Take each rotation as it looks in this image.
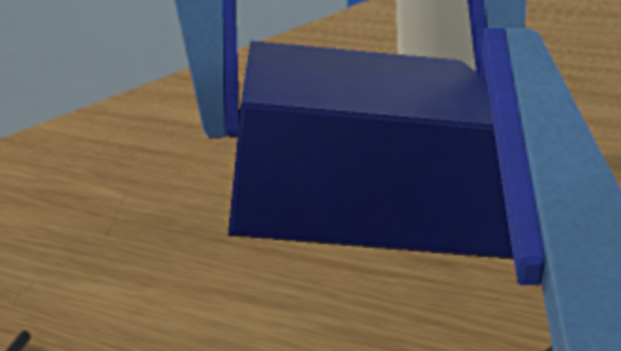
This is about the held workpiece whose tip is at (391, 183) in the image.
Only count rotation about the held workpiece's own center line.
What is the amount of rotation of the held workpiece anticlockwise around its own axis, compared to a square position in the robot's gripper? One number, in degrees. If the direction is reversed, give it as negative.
-8.4
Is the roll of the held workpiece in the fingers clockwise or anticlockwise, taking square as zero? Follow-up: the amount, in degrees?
clockwise, 8.4°
